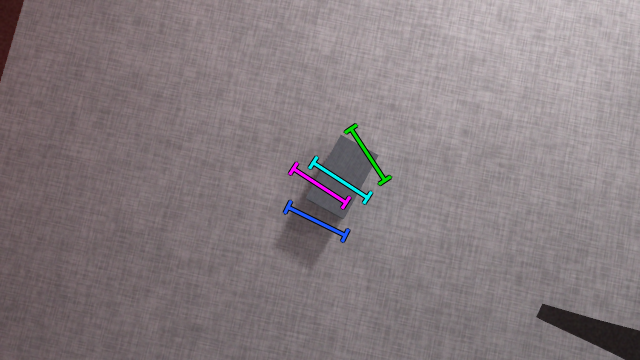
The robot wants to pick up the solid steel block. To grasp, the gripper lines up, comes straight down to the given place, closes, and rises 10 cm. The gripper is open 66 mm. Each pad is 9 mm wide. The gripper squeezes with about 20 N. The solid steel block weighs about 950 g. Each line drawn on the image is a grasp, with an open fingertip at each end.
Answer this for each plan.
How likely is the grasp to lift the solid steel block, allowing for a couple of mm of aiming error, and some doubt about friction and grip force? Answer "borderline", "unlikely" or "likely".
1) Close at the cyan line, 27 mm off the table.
likely
